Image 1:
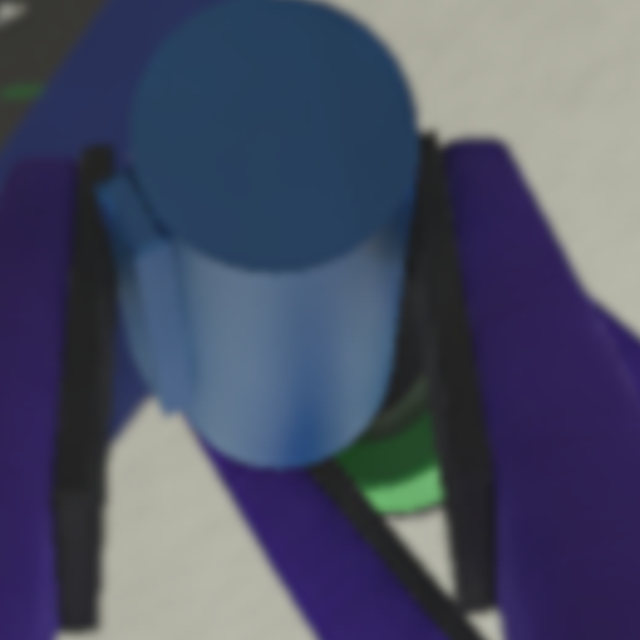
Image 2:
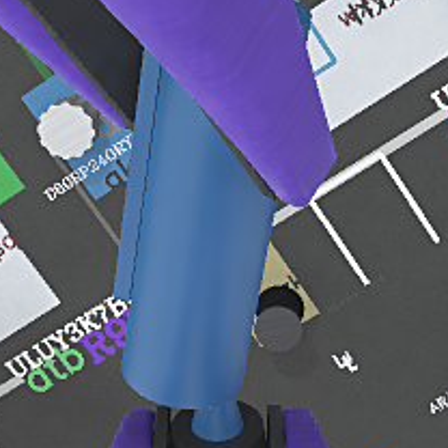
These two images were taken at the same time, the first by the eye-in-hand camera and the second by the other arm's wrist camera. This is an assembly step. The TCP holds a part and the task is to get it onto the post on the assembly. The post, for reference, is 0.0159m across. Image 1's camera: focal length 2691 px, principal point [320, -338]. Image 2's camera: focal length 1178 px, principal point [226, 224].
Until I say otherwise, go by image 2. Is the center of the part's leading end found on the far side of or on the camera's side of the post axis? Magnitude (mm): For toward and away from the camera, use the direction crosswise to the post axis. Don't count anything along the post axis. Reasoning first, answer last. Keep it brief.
Leading end at [182, 374], post at [216, 386]
Gap along the axis ≈ 1.7 mm
Pushed straight on, it lands at [182, 383]
Its miss has a component of 5.3 px away from the camera
Scale that way ≈ 3.77 px/mm
Offset = 5.3 / 3.77 = 1.4 mm
=> far side, 1.4 mm
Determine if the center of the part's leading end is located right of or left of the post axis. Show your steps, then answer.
Leading end at [182, 374], post at [216, 386]
Gap along the axis ≈ 1.7 mm
Pushed straight on, it lands at [182, 383]
Its miss has a component of 33.3 px left
Scale that way ≈ 6.59 px/mm
Offset = 33.3 / 6.59 = 5.1 mm
=> left
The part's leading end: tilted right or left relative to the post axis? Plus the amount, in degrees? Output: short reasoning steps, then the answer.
Leading end at [182, 374]
30 mm back along its center line: [210, 196]
If it were straight, that would be at [173, 195]
The difference has a component of 37.4 px right
At about 7.13 px/mm, that's 37.4 / 7.13 = 5.2 mm
Its back end leans asin(5.2 / 30) = 10° that way, so its leading end points left
=> left, 10°
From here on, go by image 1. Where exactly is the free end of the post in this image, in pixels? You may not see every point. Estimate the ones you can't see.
[337, 324]
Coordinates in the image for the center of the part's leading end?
[279, 353]
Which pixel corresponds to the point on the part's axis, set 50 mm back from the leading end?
[275, 168]
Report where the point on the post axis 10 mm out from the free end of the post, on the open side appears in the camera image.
[323, 308]
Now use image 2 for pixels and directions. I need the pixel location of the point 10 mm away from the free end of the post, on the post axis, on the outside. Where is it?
[214, 330]
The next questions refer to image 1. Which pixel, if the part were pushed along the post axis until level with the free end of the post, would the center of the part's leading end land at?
[282, 355]
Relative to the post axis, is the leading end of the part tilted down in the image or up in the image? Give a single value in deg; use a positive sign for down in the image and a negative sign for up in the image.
7
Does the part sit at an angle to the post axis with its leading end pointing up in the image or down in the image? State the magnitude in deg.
down, 7°
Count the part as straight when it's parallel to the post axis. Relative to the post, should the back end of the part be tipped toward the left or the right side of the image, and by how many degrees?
Toward the left side, 7 degrees
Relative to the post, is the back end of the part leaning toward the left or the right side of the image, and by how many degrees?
Toward the right side, 7 degrees
